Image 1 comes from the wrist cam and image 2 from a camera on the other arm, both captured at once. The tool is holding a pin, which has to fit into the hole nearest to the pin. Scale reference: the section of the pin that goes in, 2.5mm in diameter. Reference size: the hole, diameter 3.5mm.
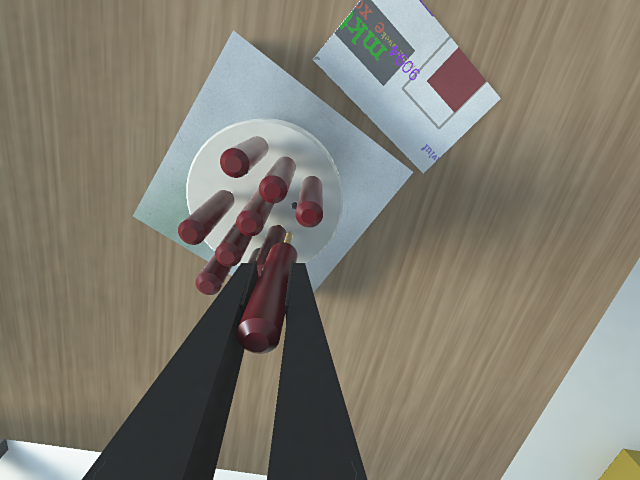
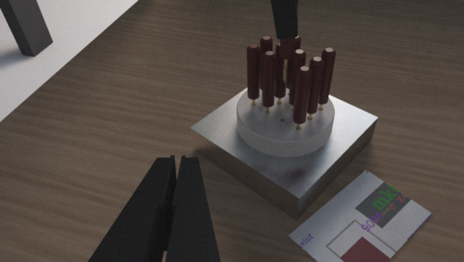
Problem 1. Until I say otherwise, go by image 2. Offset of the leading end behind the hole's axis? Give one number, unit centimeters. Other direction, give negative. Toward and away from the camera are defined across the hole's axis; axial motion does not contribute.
-0.06

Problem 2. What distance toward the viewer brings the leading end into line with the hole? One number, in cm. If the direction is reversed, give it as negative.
-0.06

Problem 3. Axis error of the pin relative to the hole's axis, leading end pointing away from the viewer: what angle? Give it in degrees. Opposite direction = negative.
-2

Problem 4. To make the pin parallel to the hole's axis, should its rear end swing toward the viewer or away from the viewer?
toward
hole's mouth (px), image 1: (295, 206)
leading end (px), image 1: (290, 231)
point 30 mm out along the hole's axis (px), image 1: (289, 227)
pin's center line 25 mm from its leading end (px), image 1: (282, 259)
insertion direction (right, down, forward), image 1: [0.00, -0.37, 0.93]
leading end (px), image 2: (284, 83)
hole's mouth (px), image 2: (282, 119)
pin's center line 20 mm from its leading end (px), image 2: (286, 57)
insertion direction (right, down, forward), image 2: [0.04, 0.73, 0.69]
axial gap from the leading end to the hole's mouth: 3.33 cm
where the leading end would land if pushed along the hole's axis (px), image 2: (282, 120)
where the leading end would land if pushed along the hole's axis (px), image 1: (296, 206)
